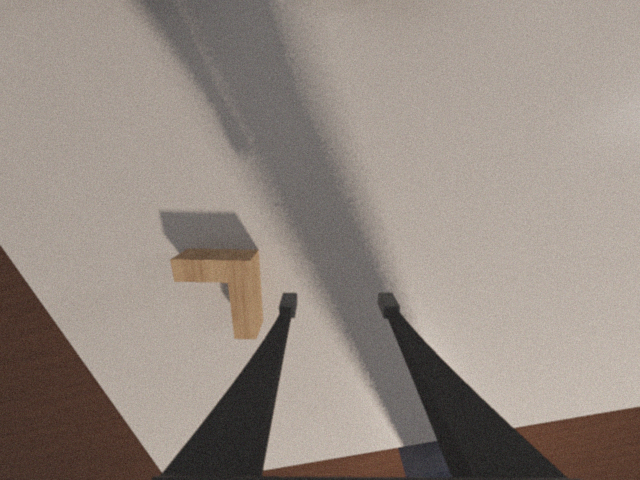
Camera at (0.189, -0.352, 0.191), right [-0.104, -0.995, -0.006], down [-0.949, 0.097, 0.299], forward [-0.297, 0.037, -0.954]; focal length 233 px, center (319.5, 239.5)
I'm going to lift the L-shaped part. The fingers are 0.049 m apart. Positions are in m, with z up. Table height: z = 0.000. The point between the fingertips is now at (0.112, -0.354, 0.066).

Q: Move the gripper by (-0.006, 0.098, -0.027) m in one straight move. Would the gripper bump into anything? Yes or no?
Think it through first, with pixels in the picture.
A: Path of the gripper's tip: (337, 298) to (204, 297)
Height above the table: 0.066 m to 0.039 m
Nothing is in the way.
Answer: No
